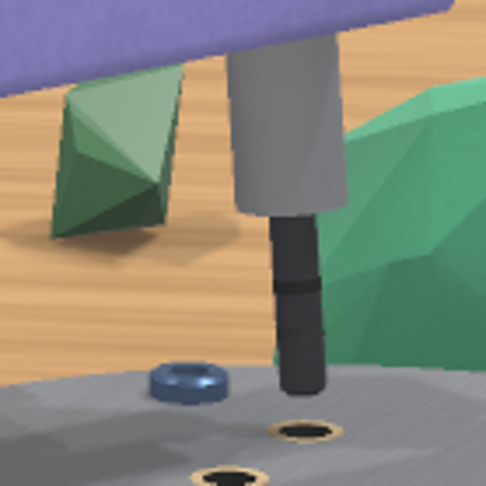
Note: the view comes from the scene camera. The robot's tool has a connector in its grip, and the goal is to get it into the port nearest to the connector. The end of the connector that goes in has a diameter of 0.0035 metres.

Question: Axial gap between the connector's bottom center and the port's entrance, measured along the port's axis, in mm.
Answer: 2.9 mm
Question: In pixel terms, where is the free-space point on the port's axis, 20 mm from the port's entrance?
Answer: x=308, y=165
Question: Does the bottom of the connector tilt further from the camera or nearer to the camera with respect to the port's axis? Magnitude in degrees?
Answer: Nearer, 3°
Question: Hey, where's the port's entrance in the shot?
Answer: x=305, y=431
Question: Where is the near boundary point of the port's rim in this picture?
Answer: x=305, y=439
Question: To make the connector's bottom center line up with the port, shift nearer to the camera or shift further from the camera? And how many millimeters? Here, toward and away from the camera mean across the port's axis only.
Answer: Further, 0.2 mm
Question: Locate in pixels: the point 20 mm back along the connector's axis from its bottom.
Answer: x=286, y=124
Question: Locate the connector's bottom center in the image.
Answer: x=303, y=393
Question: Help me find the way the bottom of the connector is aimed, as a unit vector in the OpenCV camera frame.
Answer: [0.07, 0.99, 0.12]
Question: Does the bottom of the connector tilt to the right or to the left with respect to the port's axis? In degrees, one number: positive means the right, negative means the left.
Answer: 4
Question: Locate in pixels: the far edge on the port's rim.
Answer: x=305, y=424
